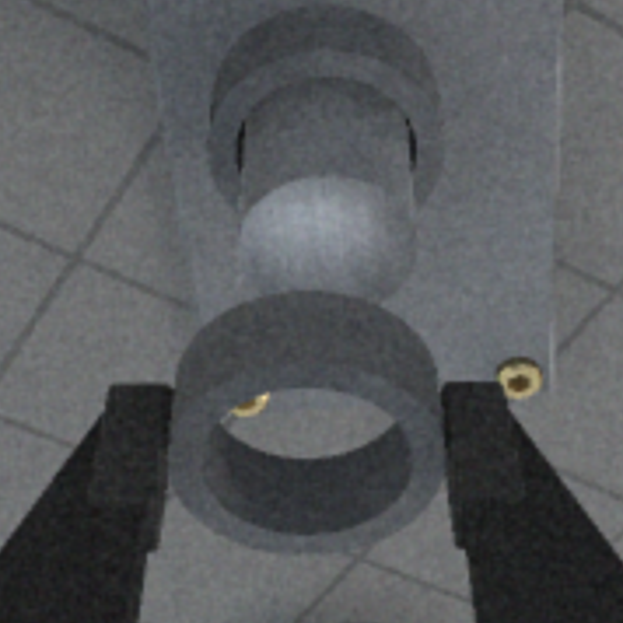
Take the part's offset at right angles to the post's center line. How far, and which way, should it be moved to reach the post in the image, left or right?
2 mm right
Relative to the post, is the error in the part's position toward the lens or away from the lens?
Away from the lens
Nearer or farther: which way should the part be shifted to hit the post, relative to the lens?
Nearer
